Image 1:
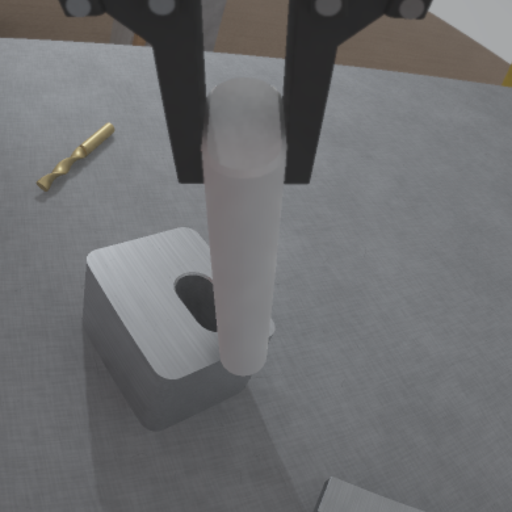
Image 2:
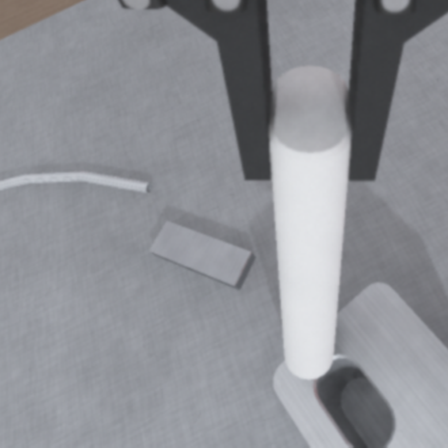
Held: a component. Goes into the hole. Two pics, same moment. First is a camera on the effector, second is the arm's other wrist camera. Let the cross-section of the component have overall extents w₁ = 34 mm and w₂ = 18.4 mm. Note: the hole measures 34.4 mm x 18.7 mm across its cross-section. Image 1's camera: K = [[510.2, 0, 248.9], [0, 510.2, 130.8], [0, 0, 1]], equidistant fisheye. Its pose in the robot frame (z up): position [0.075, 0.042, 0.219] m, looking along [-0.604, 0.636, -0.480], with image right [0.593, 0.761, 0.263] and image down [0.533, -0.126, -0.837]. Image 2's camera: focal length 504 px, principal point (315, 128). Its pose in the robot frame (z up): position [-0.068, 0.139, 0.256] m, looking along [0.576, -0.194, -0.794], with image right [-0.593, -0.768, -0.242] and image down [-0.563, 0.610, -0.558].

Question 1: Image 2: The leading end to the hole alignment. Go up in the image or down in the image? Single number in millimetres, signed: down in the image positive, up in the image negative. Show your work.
Leading end at (309, 334), hole at (352, 402)
Gap along the axis ≈ 7.4 mm
Pushed straight in, it lands at (313, 339)
Its miss has a component of 64.9 px up in the image
Scale that way ≈ 2.84 px/mm
Offset = 64.9 / 2.84 = 22.9 mm
Answer: 22.9
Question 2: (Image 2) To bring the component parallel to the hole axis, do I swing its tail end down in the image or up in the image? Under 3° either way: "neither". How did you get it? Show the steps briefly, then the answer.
Leading end at (309, 334)
50 mm back along its center line: (309, 263)
If it were straight, that would be at (268, 297)
The difference has a component of 33.9 px up in the image
At about 3.13 px/mm, that's 33.9 / 3.13 = 10.8 mm
Its tail end leans asin(10.8 / 50) = 12° that way, so its leading end points down in the image
Answer: down
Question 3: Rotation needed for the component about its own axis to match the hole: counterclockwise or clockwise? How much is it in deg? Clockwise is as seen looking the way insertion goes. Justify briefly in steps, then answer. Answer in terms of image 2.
Across its leading end, its midline runs from (288, 334) to (329, 334)
Matched to the hole, that would run from (292, 346) to (325, 323)
So it's rolled about 36° clockwise
Answer: counterclockwise, 36°
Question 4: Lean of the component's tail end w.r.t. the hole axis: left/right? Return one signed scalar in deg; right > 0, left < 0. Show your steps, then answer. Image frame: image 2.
Leading end at (309, 334)
50 mm back along its center line: (309, 263)
If it were straight, that would be at (268, 297)
The difference has a component of 37.6 px right
At about 3.05 px/mm, that's 37.6 / 3.05 = 12.3 mm
Its tail end leans asin(12.3 / 50) = 14° that way, so its leading end points left
Answer: 14
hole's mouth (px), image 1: (206, 301)
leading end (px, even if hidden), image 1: (243, 338)
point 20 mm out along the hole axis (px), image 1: (216, 270)
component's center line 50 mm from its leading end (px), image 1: (243, 274)
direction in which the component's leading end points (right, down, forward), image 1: [-0.01, 0.74, 0.67]
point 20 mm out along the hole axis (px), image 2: (342, 395)
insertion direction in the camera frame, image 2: [0.24, 0.56, 0.79]
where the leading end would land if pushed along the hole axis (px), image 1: (238, 348)
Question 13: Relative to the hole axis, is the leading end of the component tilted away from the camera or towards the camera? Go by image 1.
away
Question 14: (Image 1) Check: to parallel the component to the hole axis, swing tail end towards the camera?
no
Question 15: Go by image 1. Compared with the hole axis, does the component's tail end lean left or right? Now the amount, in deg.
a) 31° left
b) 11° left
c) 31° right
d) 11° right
b
